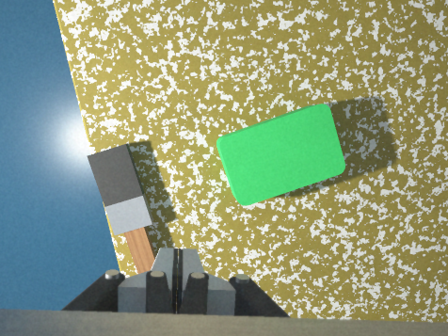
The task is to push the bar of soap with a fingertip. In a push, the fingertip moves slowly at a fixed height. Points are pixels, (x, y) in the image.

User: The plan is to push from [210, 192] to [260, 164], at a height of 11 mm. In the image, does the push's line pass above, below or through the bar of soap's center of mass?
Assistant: Through it

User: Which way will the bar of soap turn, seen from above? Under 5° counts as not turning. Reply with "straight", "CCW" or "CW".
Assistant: straight
